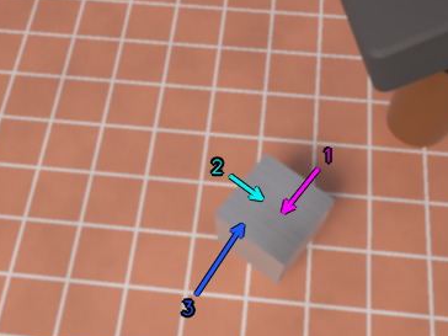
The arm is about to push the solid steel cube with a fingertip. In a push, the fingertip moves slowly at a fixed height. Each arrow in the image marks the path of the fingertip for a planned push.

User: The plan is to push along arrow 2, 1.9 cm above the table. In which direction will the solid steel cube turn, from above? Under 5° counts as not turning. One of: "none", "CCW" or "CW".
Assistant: CW
